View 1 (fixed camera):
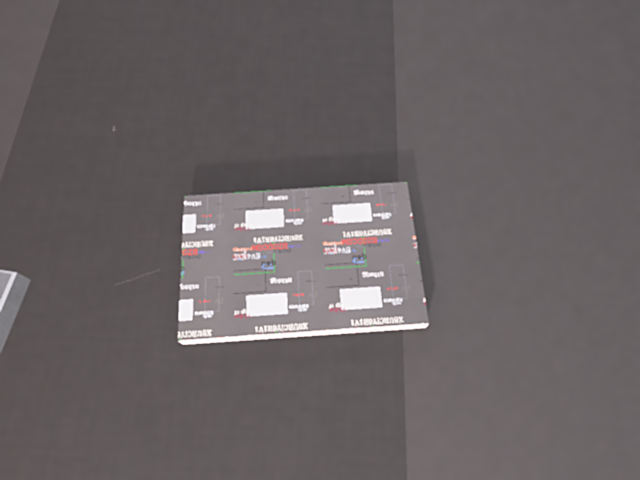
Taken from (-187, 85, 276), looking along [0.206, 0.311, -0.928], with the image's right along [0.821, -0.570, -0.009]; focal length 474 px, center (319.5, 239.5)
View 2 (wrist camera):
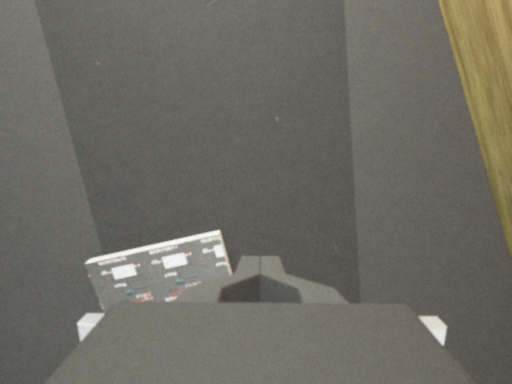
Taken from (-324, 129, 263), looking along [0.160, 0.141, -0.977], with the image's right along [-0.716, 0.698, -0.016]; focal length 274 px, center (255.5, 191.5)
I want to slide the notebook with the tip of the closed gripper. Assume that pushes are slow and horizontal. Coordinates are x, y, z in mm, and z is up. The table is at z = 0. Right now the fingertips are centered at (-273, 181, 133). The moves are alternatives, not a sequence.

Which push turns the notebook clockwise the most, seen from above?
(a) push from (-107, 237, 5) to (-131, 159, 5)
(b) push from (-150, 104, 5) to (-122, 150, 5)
(a)
